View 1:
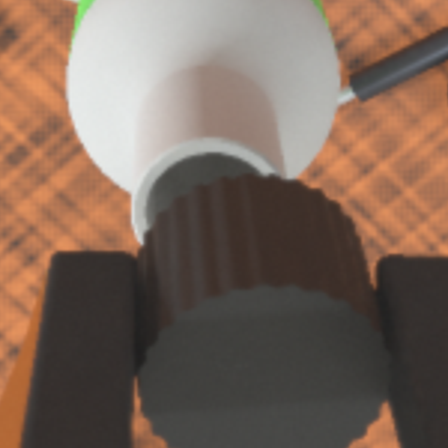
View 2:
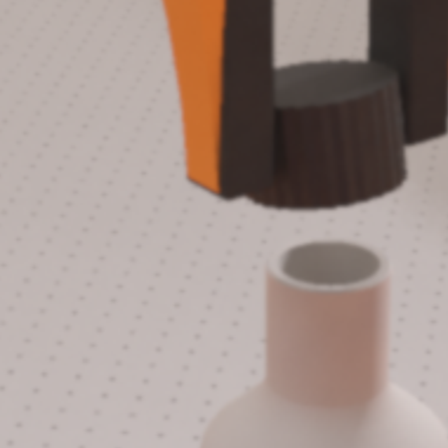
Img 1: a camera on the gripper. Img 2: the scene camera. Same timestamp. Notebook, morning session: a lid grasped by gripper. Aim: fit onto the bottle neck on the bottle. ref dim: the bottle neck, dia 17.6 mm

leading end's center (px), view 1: (249, 265)
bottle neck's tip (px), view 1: (211, 212)
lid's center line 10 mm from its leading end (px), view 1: (260, 346)
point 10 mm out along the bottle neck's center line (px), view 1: (214, 267)
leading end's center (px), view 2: (325, 183)
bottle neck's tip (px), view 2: (329, 263)
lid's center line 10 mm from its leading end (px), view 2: (317, 112)
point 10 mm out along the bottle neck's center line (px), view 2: (330, 197)
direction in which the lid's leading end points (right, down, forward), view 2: [0.10, 0.94, 0.34]
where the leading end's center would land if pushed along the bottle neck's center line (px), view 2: (324, 276)
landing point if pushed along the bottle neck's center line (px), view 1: (241, 188)
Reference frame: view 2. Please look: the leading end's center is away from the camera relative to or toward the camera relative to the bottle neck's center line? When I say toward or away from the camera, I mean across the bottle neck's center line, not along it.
toward
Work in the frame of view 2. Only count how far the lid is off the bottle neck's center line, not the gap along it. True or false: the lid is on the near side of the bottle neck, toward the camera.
True
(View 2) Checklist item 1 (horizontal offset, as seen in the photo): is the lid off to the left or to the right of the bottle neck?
Left
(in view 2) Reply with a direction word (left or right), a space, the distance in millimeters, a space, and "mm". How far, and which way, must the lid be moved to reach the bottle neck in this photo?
right 0.6 mm
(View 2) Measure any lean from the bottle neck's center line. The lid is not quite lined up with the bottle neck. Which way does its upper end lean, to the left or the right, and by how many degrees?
To the left, 7°
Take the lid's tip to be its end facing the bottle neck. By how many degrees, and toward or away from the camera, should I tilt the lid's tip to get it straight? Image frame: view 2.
5 degrees, away from the camera.
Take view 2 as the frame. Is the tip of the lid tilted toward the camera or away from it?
toward
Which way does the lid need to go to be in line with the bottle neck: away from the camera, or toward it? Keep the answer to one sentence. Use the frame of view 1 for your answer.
It needs to go away from the camera.
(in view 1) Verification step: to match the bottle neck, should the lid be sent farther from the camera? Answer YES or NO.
YES
